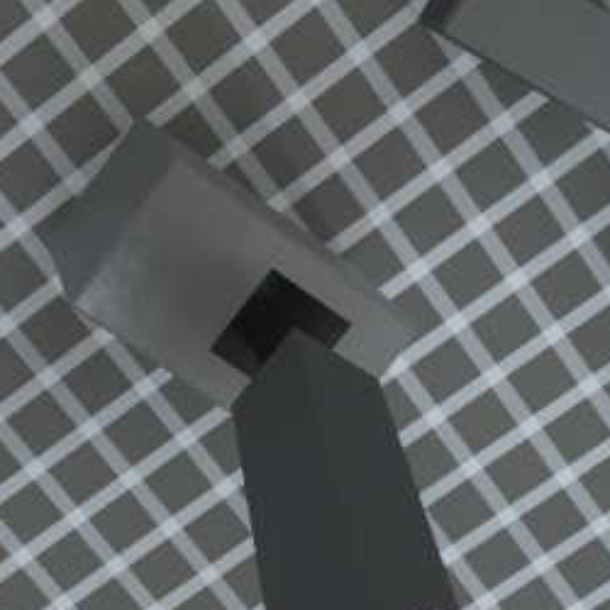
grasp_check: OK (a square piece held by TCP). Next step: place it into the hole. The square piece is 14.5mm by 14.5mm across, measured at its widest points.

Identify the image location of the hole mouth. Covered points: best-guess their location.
(280, 337)
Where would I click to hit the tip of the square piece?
(303, 390)
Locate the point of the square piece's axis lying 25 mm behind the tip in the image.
(325, 476)
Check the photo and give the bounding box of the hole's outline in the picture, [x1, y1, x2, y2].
[208, 267, 352, 404]
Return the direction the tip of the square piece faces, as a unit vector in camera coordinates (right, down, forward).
[0.09, -0.48, 0.87]
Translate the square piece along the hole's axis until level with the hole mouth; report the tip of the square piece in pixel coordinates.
(277, 353)
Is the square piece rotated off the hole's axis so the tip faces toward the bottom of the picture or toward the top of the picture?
Up
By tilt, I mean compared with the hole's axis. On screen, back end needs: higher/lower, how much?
Higher, 8°
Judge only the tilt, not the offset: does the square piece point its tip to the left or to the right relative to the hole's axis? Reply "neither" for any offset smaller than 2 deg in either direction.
Right
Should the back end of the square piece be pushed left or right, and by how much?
Right, 6°
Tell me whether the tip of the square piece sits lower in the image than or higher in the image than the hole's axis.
Lower
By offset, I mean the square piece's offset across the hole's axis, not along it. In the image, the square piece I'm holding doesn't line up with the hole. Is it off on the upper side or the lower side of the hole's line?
lower
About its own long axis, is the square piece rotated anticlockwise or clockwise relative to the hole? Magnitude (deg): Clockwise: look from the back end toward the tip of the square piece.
3 deg anticlockwise
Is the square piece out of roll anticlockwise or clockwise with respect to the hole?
Anticlockwise
